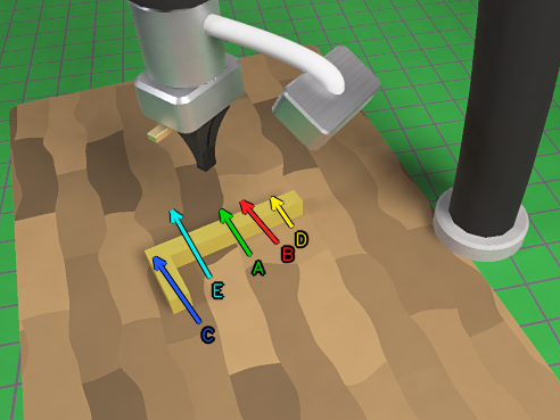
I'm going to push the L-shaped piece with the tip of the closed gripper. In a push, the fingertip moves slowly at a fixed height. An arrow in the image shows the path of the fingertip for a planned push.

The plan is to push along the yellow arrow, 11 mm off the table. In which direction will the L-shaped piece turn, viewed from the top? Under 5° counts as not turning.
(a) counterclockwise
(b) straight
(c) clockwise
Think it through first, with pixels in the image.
The push goes from (291, 226) to (272, 198).
In the image, it goes mostly up.
The center of mass is at (215, 243).
The push's line passes right of the center of mass.
Pushing up, right of the center of mass, turns it counterclockwise.
Answer: a
